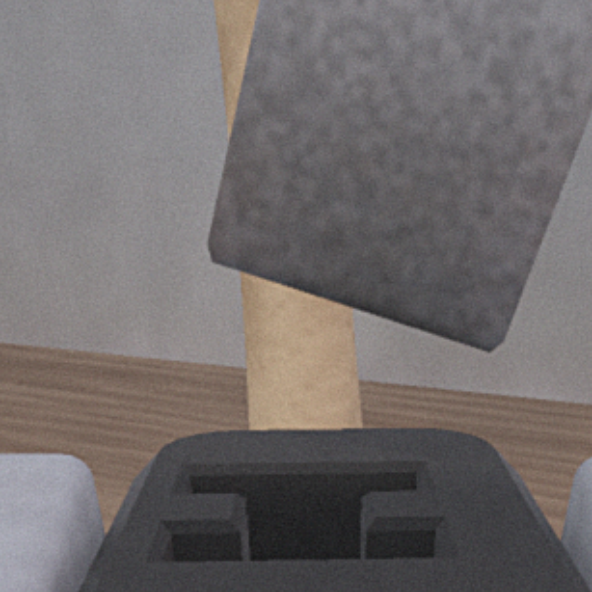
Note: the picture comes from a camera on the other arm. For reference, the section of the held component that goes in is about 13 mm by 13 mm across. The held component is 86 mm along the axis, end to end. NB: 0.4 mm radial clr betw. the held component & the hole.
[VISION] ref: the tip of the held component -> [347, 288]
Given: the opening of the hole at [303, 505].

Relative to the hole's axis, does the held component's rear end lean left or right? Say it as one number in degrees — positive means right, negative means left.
17
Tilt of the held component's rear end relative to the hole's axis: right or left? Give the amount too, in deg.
right, 17°
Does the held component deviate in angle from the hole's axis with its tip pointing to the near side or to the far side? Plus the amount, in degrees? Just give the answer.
near side, 1°
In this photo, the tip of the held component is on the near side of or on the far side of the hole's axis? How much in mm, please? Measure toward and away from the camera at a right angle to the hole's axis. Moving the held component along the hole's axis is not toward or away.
far side, 0.3 mm
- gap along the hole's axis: 10.8 mm
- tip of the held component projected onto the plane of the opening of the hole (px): [347, 502]
